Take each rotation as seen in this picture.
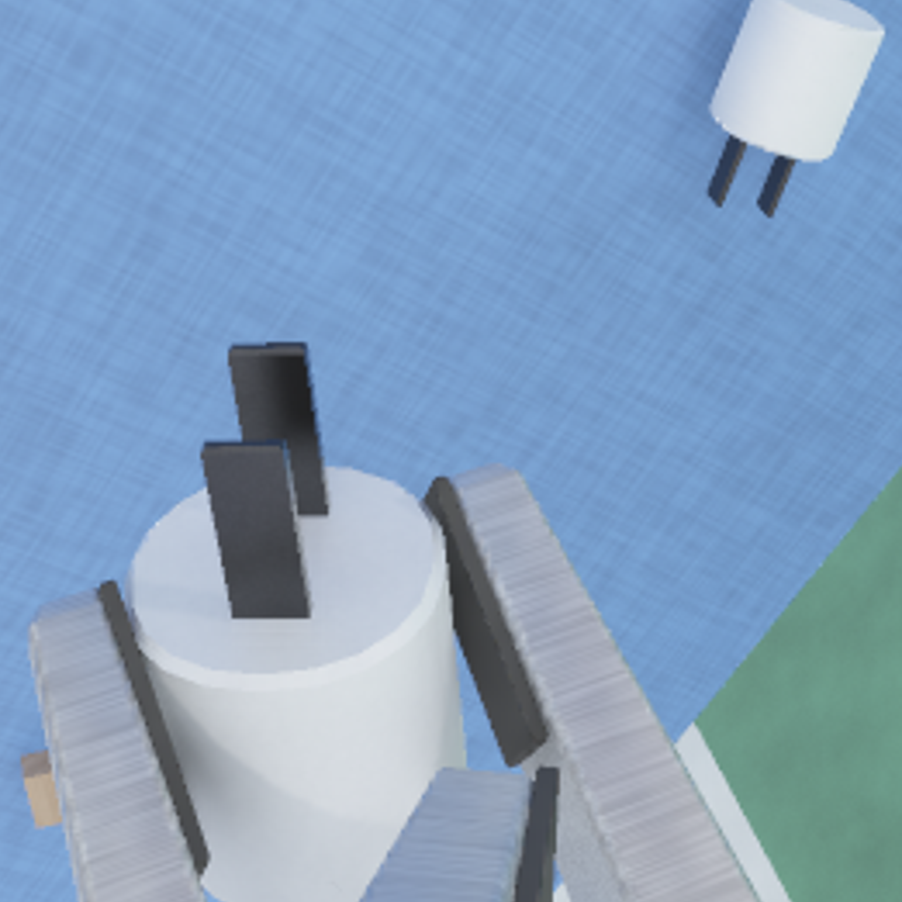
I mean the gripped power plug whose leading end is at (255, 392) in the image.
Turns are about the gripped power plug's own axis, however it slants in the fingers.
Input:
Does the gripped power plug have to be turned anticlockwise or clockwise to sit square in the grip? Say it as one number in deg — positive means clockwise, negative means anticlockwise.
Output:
-27
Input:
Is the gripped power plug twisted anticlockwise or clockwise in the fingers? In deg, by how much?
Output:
27° clockwise
